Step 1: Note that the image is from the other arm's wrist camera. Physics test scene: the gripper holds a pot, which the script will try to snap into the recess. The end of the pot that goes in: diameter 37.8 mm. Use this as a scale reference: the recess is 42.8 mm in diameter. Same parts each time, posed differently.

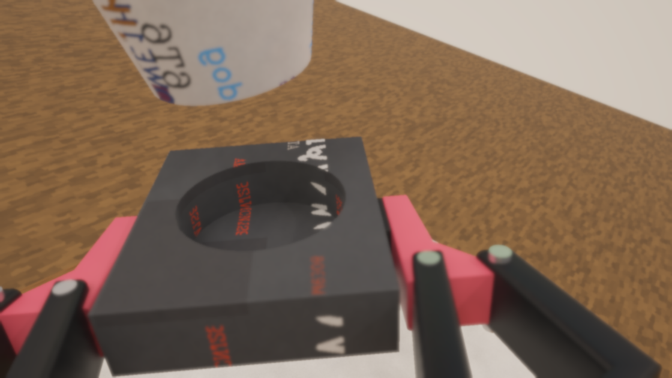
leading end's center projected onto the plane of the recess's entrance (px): (250, 184)
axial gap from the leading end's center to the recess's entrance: 3.20 cm

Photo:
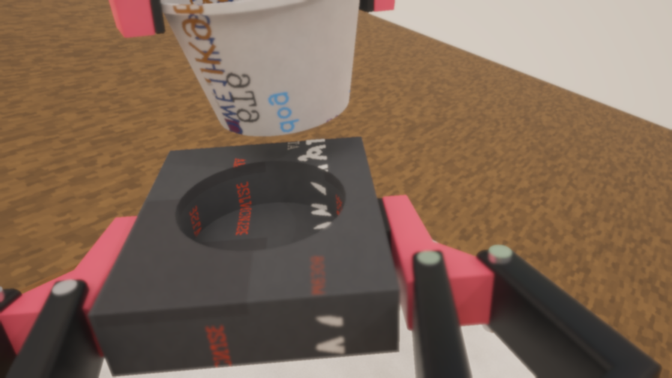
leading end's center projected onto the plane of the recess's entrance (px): (288, 147)
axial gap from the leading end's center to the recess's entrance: 1.32 cm

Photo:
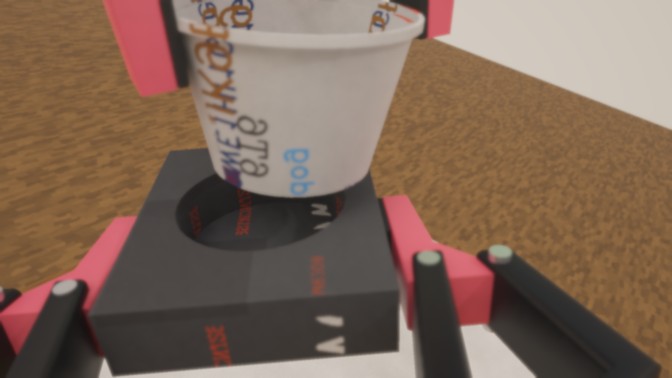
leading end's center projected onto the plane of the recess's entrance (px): (296, 195)
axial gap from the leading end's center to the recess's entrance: 1.04 cm

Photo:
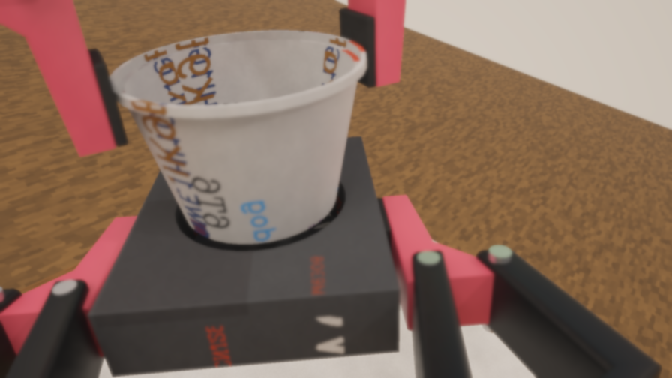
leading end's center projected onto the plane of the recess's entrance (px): (261, 199)
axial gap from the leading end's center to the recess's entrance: 0.02 cm

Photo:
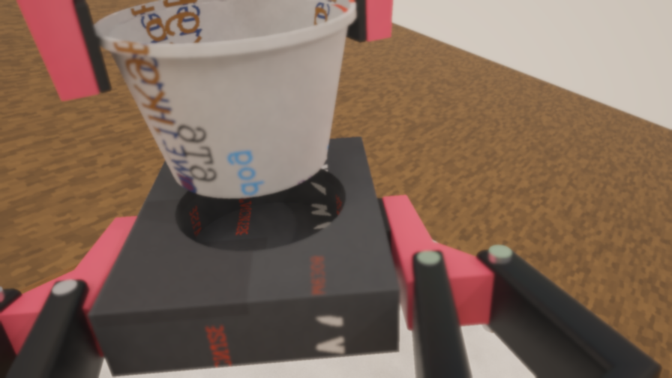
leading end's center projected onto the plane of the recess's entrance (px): (256, 193)
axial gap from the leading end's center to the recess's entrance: 1.01 cm

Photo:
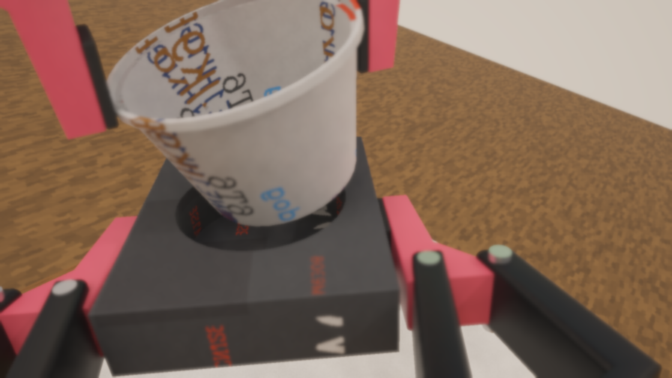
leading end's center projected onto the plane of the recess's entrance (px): (285, 192)
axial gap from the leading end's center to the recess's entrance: 0.63 cm

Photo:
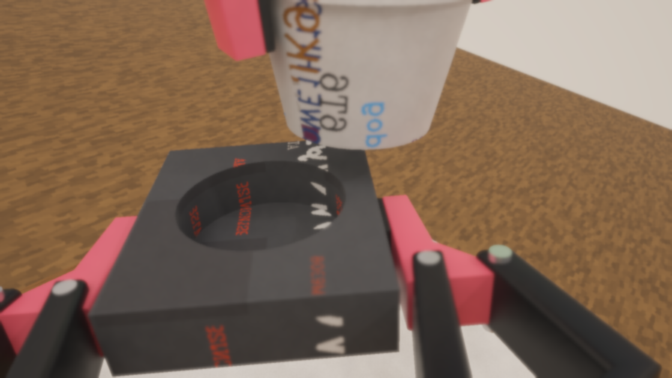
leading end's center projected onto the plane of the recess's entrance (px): (359, 164)
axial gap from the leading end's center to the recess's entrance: 1.33 cm

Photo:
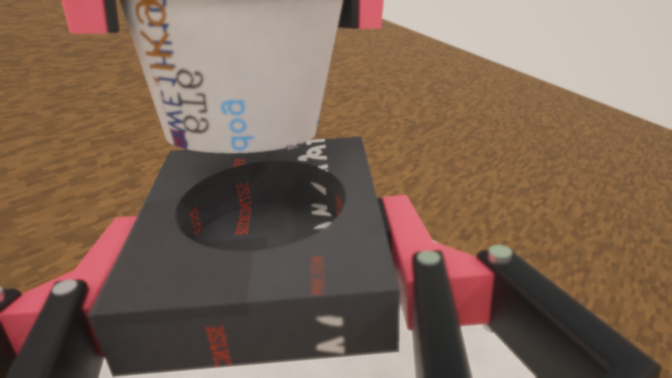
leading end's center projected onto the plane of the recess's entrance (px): (249, 179)
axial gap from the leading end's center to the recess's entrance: 1.37 cm
